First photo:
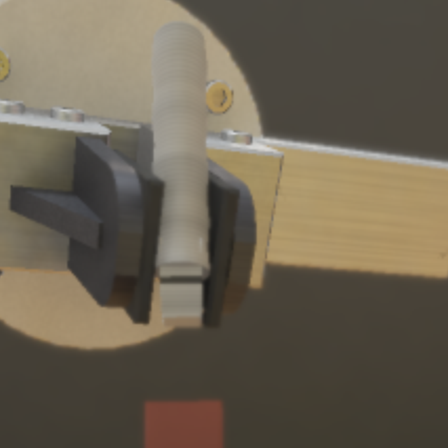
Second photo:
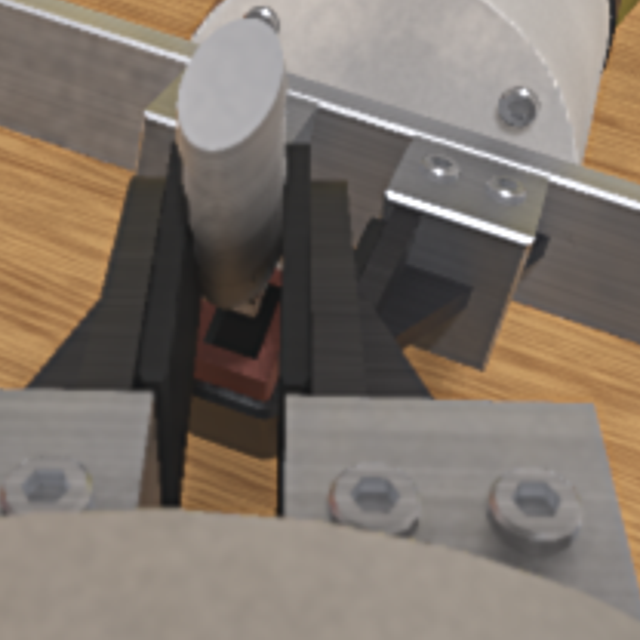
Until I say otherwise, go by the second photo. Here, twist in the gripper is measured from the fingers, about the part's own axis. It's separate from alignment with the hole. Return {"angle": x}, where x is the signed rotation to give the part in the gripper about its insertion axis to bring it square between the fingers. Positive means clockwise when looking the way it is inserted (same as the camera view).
{"angle": -18}
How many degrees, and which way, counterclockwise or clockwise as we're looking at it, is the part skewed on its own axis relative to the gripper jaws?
18 degrees clockwise
